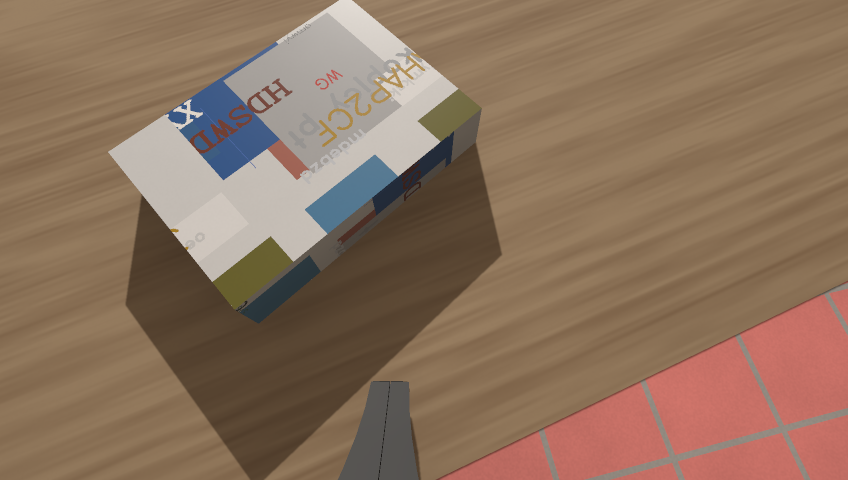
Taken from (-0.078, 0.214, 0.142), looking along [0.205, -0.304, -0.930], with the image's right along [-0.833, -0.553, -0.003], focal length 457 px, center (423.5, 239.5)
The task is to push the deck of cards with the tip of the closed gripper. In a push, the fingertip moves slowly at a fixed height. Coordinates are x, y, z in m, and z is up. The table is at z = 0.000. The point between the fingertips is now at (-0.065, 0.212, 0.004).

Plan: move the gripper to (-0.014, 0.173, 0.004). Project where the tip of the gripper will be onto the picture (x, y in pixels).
(332, 200)

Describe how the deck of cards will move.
It slides along with almost no turn.
